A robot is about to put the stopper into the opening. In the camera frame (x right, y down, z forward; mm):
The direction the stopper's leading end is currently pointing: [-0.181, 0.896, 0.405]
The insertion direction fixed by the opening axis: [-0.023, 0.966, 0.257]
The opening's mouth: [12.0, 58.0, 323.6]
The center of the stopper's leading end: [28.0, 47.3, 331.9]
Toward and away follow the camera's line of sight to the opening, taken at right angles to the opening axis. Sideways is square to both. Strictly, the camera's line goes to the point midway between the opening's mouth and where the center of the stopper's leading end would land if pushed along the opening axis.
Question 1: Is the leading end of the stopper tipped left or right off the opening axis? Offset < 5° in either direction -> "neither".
Left
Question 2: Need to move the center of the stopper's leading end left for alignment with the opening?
Yes
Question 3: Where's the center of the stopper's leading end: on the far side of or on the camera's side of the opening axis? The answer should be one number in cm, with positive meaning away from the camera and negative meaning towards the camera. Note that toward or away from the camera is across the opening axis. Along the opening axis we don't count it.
1.20
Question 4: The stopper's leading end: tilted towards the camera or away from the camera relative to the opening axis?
Away
